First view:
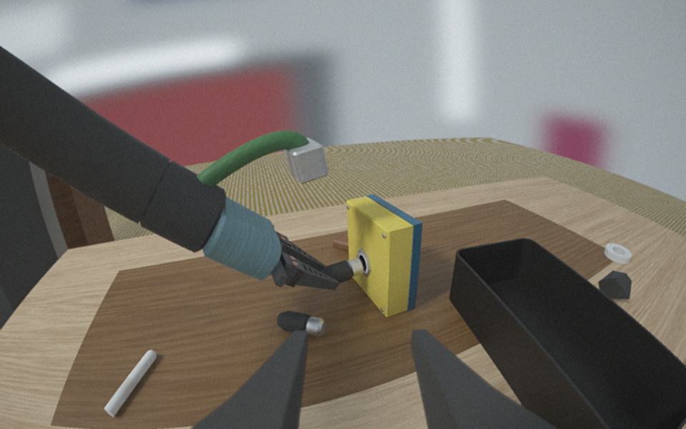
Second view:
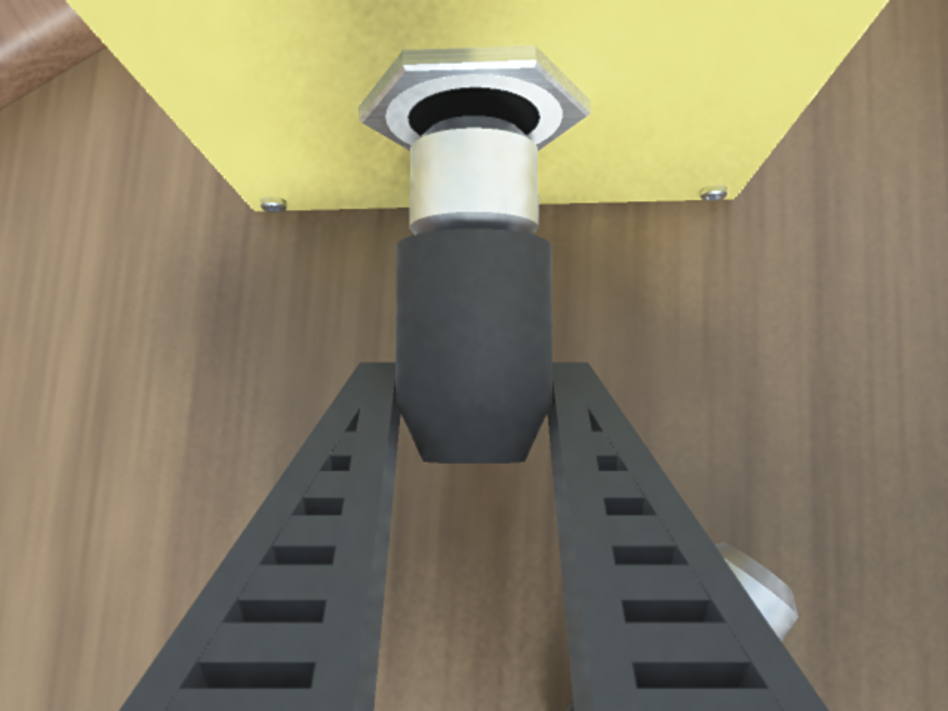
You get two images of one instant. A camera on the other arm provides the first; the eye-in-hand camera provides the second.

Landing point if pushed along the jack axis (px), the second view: (473, 126)
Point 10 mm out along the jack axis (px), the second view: (475, 200)
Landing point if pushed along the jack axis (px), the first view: (362, 264)
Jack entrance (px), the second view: (474, 119)

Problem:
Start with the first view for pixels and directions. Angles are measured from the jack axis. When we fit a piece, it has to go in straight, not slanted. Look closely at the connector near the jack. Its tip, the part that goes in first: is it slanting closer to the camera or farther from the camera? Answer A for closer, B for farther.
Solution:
A

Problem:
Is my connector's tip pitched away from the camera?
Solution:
No.
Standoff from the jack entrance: 1 mm

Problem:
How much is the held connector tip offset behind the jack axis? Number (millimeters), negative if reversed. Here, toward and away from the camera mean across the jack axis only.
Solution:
+1

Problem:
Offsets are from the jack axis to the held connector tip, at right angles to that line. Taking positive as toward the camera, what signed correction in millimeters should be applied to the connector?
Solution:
+1 mm
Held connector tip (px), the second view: (474, 133)
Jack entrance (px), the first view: (362, 263)
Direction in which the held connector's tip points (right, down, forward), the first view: [0.92, -0.26, 0.30]

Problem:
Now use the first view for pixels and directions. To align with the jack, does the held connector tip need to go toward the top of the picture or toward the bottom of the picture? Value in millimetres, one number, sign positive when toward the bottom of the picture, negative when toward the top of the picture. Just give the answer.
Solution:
-1

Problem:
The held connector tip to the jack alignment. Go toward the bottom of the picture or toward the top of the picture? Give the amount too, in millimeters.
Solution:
Up, 1 mm
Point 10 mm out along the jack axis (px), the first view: (352, 265)

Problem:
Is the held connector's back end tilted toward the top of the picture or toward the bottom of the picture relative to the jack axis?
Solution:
Down

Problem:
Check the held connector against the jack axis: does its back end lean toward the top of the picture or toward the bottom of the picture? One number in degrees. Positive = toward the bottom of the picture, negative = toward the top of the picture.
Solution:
+4
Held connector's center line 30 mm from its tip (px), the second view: (474, 381)
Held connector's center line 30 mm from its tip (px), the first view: (331, 275)
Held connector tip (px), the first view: (361, 264)

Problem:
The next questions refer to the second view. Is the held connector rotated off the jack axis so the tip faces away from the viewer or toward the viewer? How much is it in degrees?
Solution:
Toward, 5 degrees

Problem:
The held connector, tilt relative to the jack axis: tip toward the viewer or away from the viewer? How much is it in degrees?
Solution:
Toward, 5 degrees
